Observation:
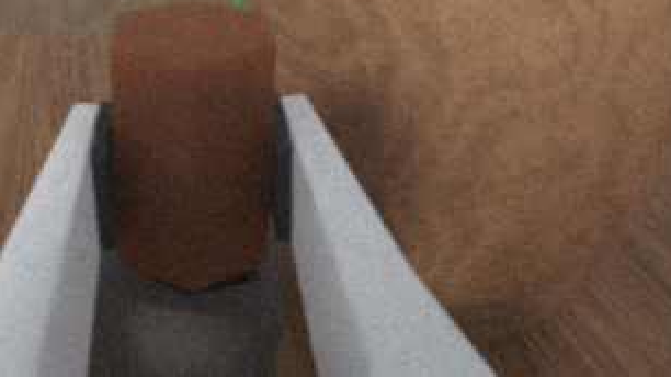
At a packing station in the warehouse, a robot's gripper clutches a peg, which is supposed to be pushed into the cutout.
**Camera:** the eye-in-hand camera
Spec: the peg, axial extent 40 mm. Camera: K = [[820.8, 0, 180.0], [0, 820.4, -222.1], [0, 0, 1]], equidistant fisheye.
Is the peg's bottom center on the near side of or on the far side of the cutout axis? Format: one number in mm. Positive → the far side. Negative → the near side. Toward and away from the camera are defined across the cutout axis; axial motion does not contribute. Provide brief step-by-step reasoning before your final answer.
Bottom at (192, 241), cutout at (190, 248)
Gap along the axis ≈ 5.9 mm
Pushed straight in, it lands at (187, 267)
Its miss has a component of 19.2 px to the near side
Scale that way ≈ 3.31 px/mm
Offset = 19.2 / 3.31 = 5.8 mm
Answer: -5.8
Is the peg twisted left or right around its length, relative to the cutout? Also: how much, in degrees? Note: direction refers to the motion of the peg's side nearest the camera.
3° right
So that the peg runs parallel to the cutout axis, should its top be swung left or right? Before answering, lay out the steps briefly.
Bottom at (192, 241)
30 mm back along its center line: (192, 86)
If it were straight, that would be at (219, 89)
The difference has a component of 27.7 px left
At about 6.47 px/mm, that's 27.7 / 6.47 = 4.3 mm
Its top leans asin(4.3 / 30) = 8° that way, so its bottom points right
Answer: Right
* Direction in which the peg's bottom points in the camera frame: [0.01, 1.00, 0.06]
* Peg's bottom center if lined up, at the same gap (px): (195, 222)
